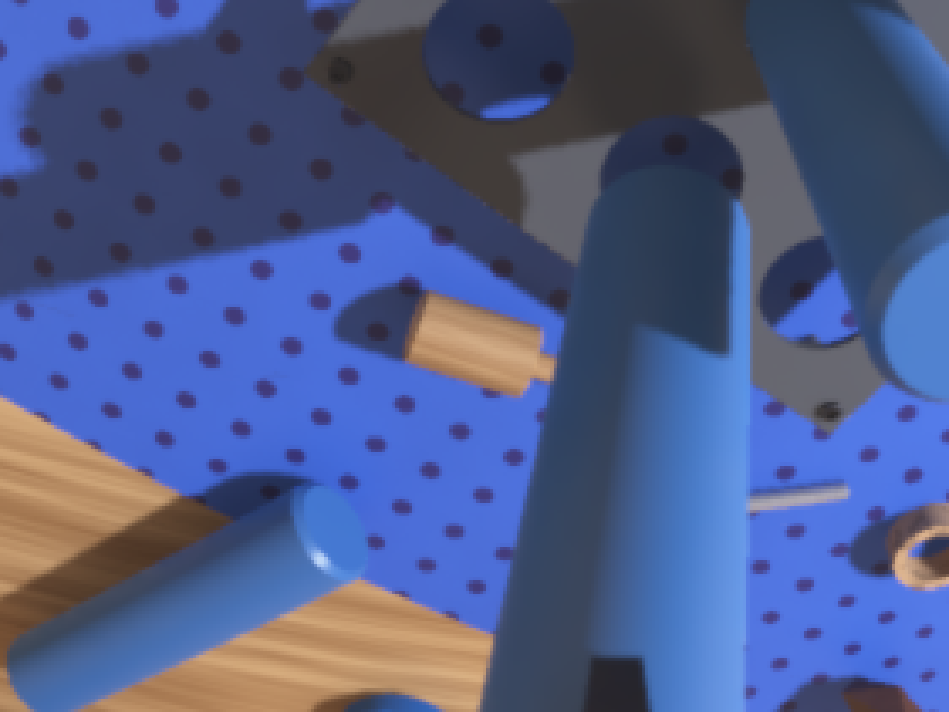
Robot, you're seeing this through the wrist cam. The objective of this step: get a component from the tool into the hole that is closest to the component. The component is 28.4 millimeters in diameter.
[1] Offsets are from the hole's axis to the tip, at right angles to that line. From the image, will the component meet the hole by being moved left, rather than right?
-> No

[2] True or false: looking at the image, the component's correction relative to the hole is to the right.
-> True

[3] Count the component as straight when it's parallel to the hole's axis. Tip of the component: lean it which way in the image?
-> Left

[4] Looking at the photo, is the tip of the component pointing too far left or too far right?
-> It's pointing too far right.

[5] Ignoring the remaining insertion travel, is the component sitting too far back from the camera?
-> No.
